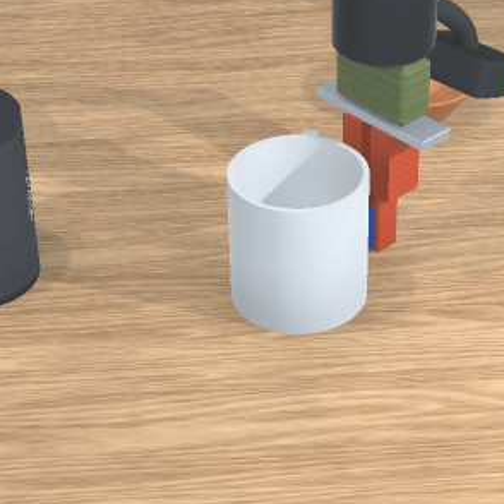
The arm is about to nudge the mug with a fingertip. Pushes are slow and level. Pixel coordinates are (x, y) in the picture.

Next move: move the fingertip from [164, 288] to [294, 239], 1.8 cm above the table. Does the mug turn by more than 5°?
Yes
